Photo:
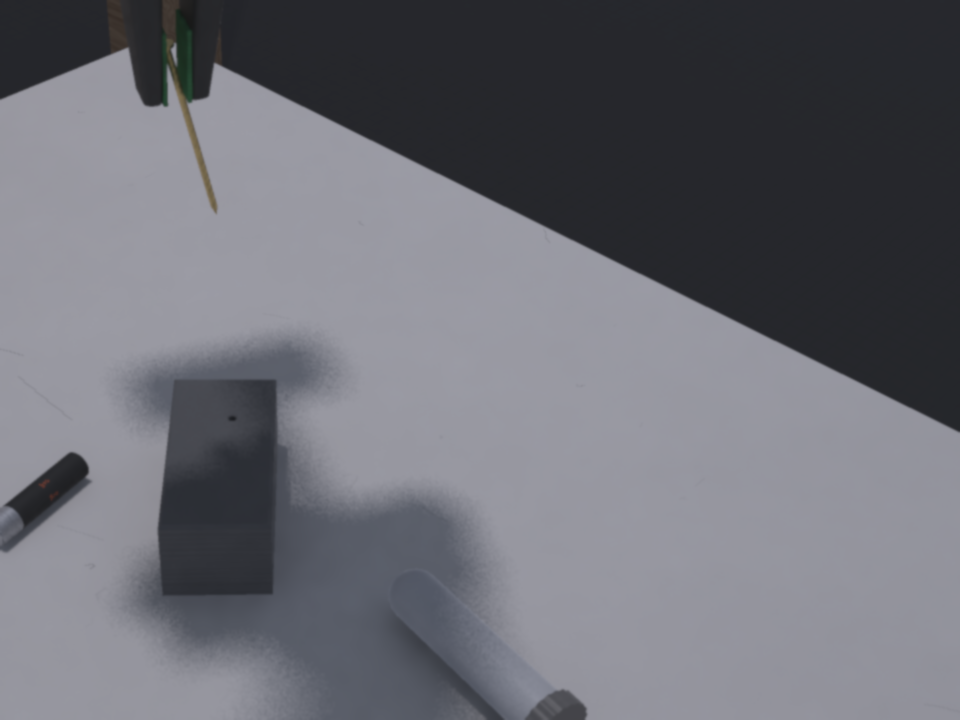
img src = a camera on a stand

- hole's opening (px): [232, 417]
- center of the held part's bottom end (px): [216, 214]
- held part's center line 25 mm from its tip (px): [197, 149]
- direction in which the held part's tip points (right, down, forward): [0.13, 0.73, 0.67]
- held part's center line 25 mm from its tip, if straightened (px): [213, 145]
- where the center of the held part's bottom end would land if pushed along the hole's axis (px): [225, 417]
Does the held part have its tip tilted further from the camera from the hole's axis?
yes
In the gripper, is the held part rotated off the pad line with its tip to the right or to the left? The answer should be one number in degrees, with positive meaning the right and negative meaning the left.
12
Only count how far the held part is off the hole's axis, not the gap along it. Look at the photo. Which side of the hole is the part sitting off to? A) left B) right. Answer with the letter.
A
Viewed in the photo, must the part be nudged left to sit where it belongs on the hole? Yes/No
No
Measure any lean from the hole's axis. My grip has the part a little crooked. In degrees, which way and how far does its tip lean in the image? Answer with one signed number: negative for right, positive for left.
-12°
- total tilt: 12°
